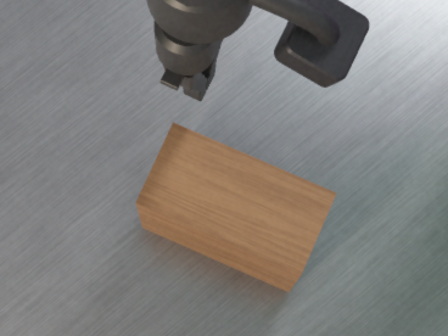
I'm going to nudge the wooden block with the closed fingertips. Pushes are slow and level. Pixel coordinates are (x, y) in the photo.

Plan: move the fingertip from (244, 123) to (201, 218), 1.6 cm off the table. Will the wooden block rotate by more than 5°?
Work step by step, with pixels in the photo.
In the photo, it goes mostly down.
The center of mass is at (233, 211). Projected to the push's height, it's at (232, 219).
The push's line passes left of the center of mass.
Pushing down, left of the center of mass, turns it counterclockwise.
Answer: Yes.
